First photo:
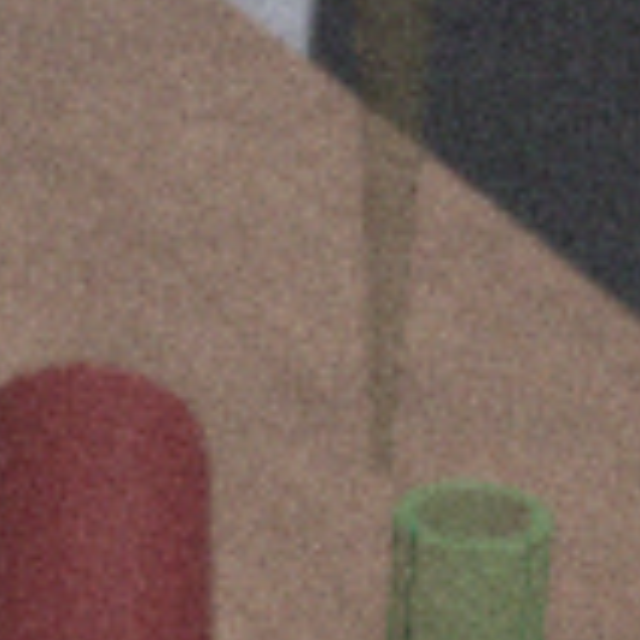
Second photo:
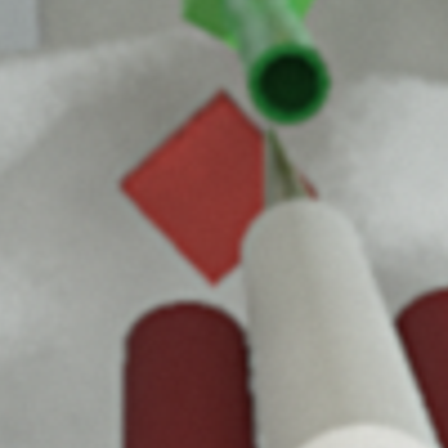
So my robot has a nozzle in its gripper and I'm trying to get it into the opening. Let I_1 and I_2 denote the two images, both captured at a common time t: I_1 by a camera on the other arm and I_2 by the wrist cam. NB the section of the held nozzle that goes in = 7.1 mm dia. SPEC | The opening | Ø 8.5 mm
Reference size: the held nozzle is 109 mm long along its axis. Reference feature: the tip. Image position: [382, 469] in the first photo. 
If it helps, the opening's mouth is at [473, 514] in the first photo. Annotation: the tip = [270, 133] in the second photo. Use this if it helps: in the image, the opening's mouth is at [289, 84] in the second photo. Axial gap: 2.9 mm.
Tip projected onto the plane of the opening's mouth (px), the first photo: [380, 505]
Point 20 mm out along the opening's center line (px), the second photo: [300, 111]
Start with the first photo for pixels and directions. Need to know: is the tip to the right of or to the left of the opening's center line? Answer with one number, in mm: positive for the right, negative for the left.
-6.6
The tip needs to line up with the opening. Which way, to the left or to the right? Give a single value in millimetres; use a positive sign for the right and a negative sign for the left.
+6.6
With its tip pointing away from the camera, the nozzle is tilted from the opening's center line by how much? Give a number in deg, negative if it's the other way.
+1
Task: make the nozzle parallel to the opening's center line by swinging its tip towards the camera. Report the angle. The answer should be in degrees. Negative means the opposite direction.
+1
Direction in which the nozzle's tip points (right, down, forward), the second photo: [0.00, -0.31, 0.95]
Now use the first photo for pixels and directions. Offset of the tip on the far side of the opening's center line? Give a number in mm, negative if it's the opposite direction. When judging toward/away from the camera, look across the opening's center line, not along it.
+0.4
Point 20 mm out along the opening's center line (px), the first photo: [491, 250]
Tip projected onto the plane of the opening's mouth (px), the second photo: [269, 129]
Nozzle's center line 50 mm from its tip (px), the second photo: [297, 244]
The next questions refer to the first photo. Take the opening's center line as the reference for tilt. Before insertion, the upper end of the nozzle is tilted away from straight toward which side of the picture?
Left
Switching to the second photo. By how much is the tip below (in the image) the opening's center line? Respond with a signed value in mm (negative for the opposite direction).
+6.1
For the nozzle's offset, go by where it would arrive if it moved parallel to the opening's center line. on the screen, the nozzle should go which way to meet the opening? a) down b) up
b
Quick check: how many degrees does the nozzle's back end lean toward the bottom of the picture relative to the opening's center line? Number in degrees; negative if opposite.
+2
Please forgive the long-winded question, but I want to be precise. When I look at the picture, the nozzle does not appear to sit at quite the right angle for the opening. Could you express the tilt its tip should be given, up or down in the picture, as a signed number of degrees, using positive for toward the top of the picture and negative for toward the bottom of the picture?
-2°
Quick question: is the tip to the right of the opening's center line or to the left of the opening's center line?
Left
